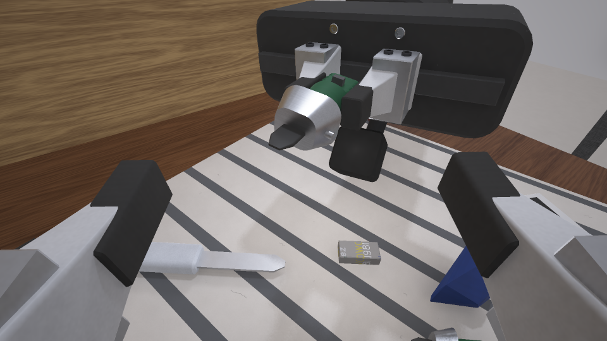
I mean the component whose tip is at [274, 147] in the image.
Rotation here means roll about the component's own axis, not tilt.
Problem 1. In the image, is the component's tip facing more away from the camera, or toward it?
Toward
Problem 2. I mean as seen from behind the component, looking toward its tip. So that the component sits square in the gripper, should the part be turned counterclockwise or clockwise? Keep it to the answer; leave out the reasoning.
Clockwise
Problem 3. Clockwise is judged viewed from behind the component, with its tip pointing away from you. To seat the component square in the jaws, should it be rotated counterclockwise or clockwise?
Clockwise
